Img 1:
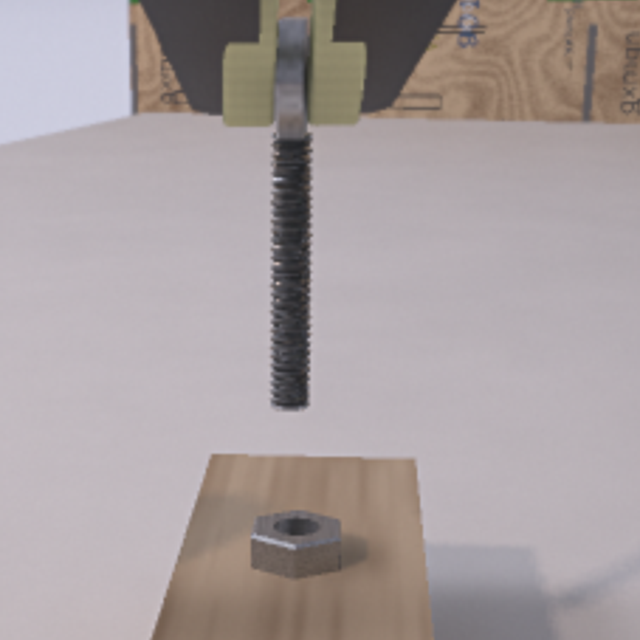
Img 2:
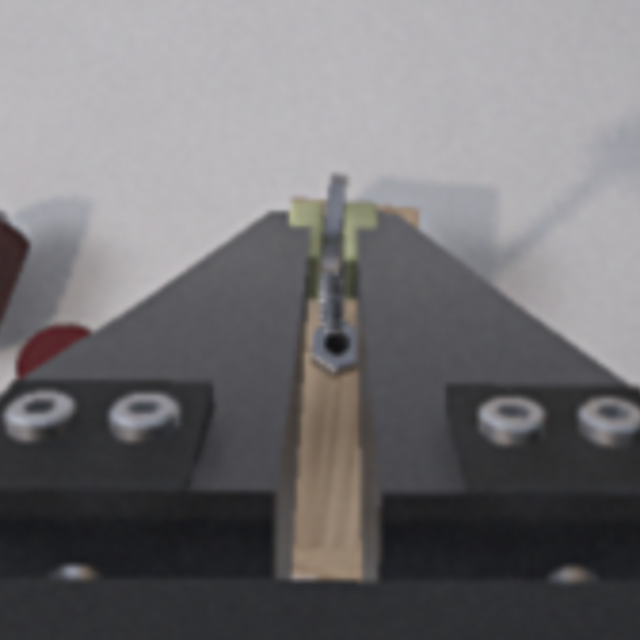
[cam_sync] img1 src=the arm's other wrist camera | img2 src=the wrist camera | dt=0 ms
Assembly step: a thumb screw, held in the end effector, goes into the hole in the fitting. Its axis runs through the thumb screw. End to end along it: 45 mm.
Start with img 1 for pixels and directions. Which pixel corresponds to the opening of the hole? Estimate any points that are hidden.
(296, 526)
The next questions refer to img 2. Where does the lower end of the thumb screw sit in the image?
(332, 323)
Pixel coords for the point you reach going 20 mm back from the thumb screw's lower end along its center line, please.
(333, 274)
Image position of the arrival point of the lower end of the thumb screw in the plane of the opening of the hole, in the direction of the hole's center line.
(331, 359)
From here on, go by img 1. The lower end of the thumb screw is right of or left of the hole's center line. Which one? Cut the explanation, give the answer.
Left
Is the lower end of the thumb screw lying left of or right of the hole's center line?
Left
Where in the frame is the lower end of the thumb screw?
(289, 406)
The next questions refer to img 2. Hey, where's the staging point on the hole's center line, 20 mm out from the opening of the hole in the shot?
(338, 300)
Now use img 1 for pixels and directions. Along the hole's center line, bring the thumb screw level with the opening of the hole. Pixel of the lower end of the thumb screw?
(288, 538)
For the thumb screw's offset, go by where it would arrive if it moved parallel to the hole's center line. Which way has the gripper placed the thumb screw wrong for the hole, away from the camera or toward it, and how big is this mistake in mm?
Toward the camera, 4.0 mm.
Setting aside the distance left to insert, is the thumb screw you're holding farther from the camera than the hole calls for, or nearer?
Nearer
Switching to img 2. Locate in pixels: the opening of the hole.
(337, 343)
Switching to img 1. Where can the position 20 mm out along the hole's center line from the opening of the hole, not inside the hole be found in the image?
(298, 376)
